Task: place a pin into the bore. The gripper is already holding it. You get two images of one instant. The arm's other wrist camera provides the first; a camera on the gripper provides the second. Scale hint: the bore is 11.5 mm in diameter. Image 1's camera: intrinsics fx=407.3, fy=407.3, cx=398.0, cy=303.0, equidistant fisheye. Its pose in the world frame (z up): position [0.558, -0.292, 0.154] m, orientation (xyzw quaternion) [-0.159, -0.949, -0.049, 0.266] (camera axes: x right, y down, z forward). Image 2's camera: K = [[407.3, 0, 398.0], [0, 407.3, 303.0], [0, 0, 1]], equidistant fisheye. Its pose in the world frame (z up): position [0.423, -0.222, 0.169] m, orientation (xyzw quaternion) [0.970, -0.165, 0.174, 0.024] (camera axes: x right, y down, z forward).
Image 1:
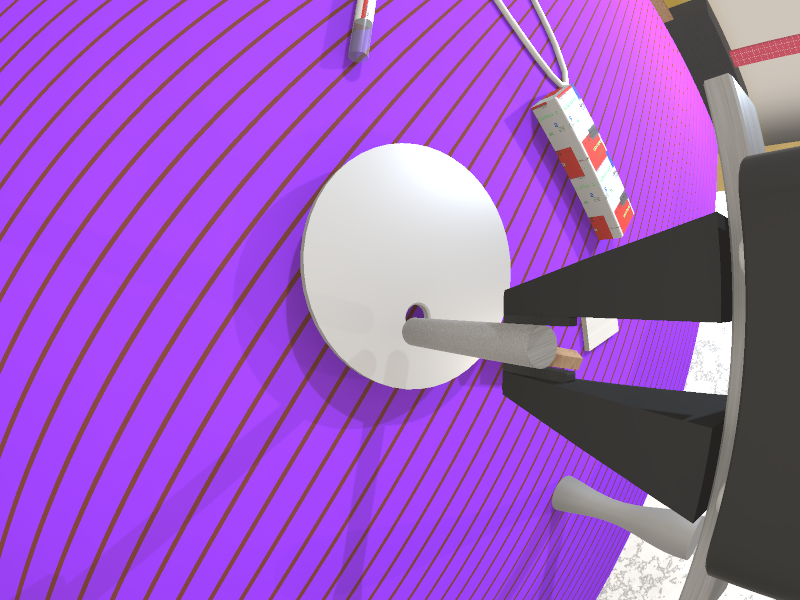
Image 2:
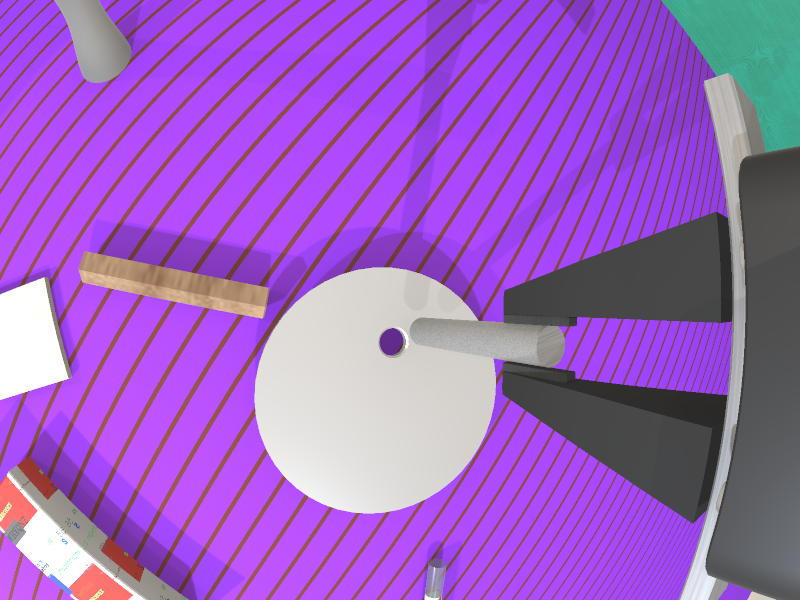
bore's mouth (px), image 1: (418, 318)
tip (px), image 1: (414, 331)
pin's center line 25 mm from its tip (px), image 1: (450, 336)
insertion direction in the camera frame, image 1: [-0.52, -0.01, 0.85]
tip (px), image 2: (421, 331)
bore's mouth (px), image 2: (393, 342)
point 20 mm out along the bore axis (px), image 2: (412, 346)
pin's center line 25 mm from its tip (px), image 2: (458, 335)
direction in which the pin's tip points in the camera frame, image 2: [-0.44, 0.00, 0.90]
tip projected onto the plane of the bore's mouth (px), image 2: (412, 330)
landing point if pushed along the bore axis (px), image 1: (401, 330)
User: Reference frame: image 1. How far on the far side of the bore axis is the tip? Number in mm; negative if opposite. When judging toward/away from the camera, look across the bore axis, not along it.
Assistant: -7.7
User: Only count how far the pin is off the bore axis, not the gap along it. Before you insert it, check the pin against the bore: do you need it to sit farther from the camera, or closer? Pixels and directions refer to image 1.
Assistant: Farther
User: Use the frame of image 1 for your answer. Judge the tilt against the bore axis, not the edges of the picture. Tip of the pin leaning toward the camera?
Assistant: No
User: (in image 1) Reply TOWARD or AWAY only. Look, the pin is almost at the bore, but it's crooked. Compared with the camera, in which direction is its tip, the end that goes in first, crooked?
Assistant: AWAY
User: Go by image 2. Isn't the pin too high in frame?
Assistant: Yes
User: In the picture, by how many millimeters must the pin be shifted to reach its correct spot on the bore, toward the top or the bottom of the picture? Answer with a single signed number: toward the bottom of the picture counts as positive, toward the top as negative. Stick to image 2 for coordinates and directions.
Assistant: +6.2 mm
